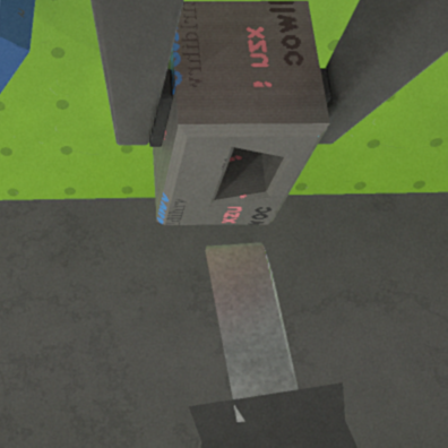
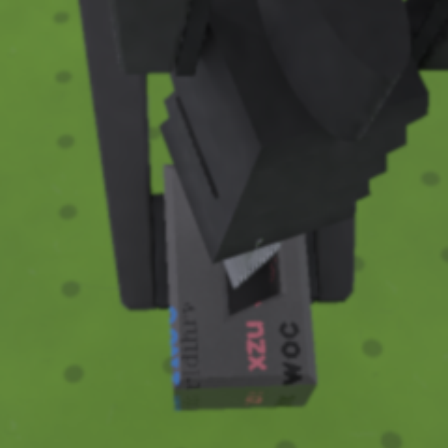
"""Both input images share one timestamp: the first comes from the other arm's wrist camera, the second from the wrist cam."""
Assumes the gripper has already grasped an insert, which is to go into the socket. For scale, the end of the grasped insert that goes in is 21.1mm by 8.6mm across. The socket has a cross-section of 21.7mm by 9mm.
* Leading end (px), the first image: (240, 260)
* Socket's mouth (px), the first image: (249, 179)
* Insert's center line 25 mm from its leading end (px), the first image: (273, 418)
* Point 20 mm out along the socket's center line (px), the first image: (263, 290)
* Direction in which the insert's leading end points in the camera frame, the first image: [-0.10, -0.89, 0.45]
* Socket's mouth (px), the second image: (251, 251)
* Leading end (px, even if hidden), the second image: (234, 220)
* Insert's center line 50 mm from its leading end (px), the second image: (287, 95)
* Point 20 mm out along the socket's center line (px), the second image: (257, 216)
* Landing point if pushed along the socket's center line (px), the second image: (231, 246)
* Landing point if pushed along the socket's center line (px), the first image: (231, 176)

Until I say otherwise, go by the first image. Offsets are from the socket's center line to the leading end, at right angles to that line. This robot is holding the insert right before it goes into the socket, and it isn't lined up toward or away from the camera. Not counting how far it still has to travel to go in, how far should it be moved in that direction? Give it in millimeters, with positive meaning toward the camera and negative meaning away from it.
-1.7 mm

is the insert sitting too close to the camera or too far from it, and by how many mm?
too close to the camera, 1.7 mm

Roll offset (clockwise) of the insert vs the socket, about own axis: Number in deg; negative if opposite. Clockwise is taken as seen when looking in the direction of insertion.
-17.7

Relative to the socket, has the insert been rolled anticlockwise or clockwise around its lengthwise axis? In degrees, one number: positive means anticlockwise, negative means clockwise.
17.7

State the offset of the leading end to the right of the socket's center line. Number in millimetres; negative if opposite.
-3.0

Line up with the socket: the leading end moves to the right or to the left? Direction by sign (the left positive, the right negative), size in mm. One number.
-3.0

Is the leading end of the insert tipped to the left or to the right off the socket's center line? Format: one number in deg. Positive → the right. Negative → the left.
-5.3

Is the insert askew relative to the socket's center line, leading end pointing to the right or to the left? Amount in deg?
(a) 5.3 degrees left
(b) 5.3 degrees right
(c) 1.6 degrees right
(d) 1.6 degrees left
a

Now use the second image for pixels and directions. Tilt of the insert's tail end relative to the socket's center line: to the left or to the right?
Right

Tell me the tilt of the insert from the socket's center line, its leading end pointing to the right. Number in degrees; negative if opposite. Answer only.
-5.2
